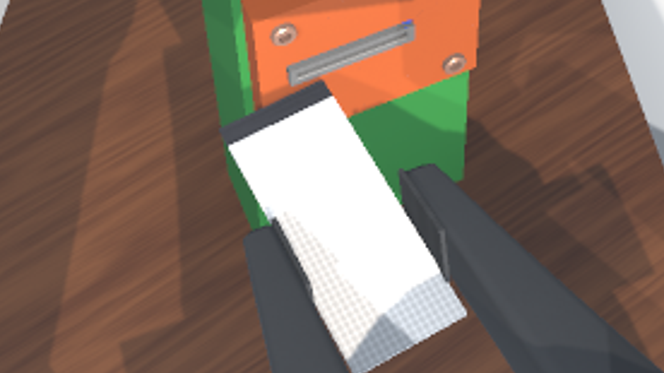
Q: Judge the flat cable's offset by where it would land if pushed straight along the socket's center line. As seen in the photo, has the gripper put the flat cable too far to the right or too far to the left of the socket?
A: It has put it too far to the left.
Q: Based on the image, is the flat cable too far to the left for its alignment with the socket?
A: Yes
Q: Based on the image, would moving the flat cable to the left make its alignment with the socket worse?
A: Yes
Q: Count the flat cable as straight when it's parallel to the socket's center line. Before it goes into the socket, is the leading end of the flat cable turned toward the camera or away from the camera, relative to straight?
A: toward
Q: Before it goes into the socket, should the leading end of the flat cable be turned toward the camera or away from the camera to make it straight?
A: away
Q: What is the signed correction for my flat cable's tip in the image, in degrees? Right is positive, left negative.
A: 5°
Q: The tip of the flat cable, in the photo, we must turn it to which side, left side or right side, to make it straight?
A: right
